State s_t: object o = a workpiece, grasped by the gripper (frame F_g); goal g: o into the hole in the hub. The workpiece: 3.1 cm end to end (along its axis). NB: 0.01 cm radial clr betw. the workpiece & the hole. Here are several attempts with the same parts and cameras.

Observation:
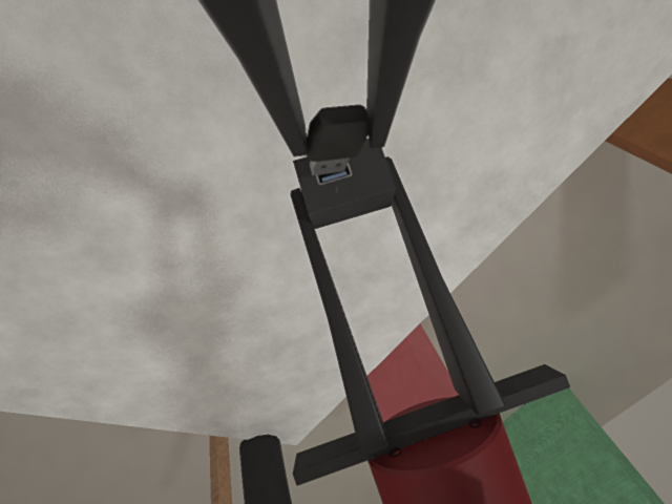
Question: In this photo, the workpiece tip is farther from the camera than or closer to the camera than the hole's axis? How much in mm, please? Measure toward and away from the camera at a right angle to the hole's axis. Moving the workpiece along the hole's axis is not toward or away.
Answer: 1.3 mm closer
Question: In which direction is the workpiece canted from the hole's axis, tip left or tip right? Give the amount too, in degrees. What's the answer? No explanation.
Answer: 14.0° left
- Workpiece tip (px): [327, 168]

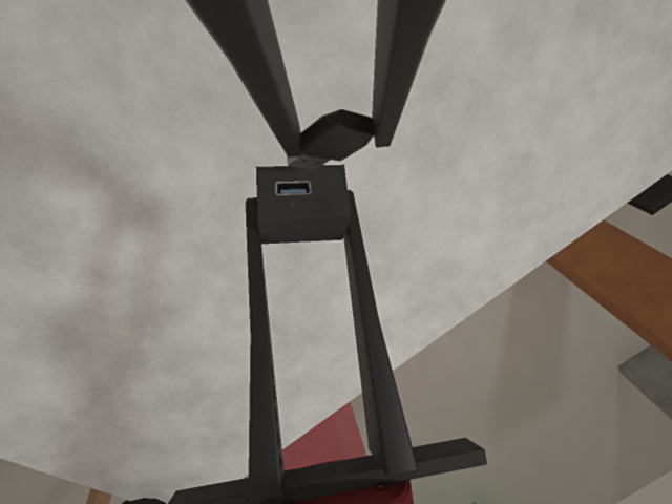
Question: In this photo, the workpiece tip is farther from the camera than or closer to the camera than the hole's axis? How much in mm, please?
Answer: 3.2 mm farther
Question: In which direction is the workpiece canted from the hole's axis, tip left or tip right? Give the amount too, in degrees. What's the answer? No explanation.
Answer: 30.8° left
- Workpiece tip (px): [301, 161]

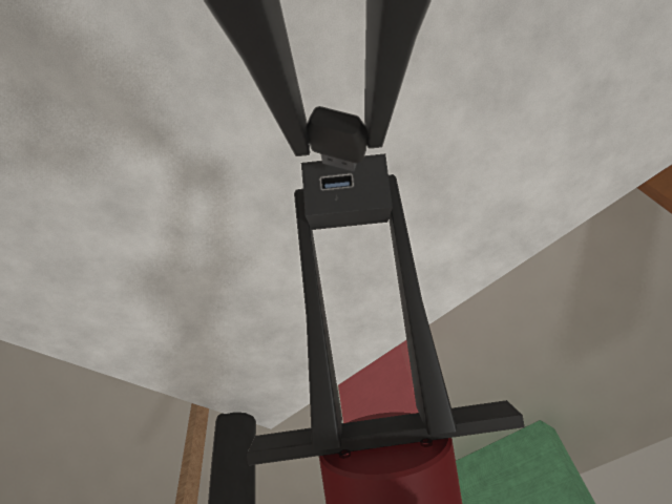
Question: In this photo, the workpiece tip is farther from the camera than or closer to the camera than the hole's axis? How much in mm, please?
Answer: 1.5 mm farther
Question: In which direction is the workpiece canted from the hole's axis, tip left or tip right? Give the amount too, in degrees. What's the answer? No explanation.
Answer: 0.1° left
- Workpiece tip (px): [339, 162]
